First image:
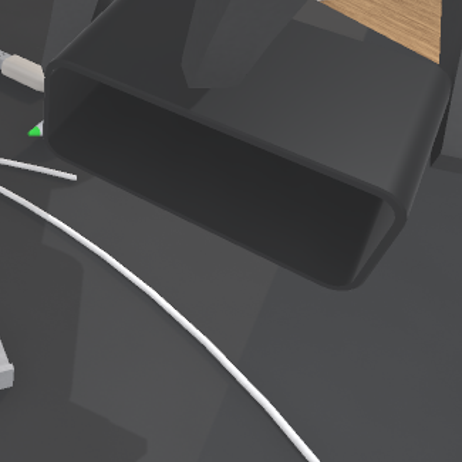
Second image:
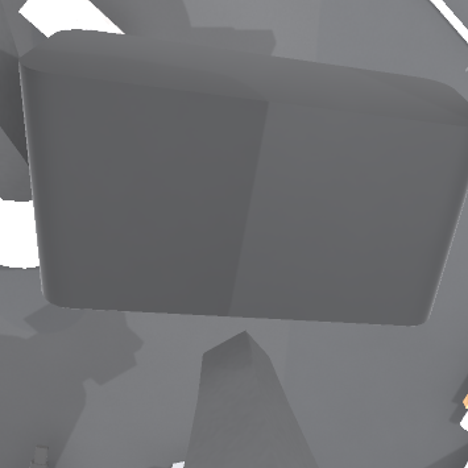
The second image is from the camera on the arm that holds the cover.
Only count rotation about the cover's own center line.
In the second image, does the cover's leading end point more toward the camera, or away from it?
away
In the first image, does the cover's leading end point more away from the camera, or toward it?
toward
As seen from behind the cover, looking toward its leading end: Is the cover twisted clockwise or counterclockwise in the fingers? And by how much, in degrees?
5.3° counterclockwise
